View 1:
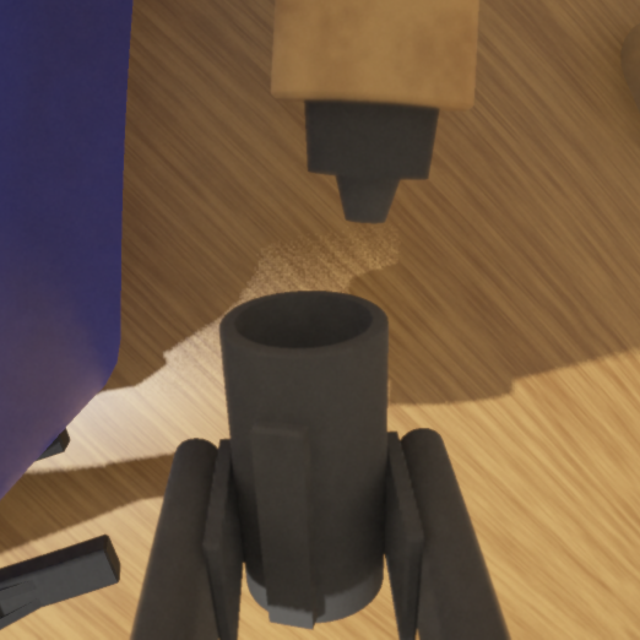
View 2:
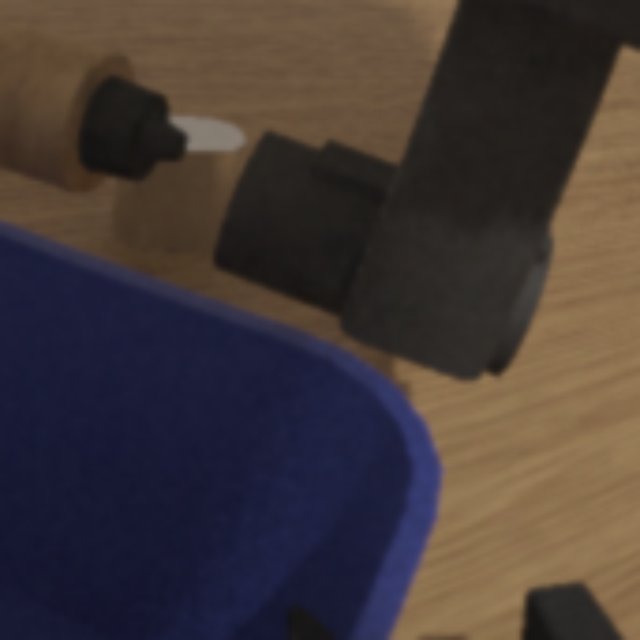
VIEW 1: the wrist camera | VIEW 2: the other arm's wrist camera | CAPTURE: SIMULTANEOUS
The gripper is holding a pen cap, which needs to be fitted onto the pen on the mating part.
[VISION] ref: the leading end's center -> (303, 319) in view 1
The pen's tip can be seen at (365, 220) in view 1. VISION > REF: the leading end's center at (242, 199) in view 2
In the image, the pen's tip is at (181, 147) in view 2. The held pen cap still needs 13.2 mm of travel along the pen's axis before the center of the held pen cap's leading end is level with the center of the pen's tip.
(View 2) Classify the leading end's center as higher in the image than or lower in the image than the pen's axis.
Lower

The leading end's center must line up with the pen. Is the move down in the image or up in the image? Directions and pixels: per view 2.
Up
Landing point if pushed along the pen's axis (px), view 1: (308, 215)
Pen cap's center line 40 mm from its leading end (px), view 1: (314, 557)
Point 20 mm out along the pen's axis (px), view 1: (354, 377)

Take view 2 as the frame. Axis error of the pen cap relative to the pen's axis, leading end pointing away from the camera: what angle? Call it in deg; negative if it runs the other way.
-7.3

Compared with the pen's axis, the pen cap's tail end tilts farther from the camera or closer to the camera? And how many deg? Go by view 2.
Farther, 7.3°
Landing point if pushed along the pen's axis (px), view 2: (160, 174)

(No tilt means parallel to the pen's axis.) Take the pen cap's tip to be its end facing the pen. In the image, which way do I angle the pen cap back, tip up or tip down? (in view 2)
Tip down
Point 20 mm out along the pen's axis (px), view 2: (303, 183)
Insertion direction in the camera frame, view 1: [0.05, -0.97, -0.23]

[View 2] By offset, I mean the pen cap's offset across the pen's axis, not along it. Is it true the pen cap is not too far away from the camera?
Yes
